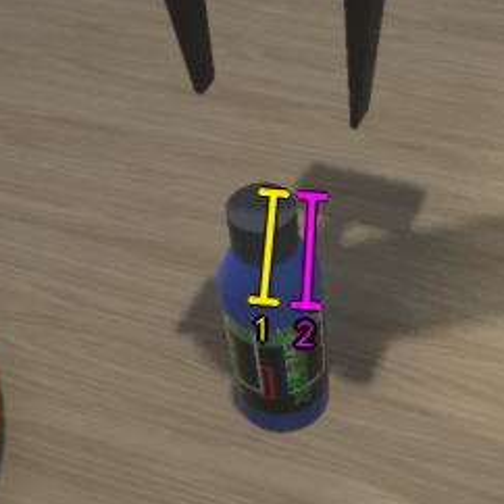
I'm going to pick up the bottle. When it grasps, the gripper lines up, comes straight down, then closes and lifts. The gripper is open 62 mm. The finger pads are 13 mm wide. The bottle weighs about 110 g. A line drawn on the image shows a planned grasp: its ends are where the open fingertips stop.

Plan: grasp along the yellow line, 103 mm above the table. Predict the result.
It's held firmly, and lifts cleanly.
